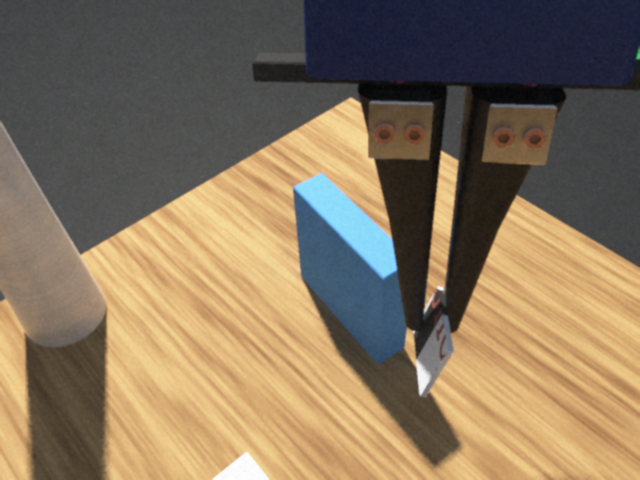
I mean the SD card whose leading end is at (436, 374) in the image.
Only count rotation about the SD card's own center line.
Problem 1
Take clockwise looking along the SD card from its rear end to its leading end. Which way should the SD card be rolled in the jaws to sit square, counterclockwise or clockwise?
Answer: Clockwise

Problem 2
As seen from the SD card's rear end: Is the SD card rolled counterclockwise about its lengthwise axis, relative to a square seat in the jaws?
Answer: Yes

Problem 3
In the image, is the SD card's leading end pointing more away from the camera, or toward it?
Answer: Toward
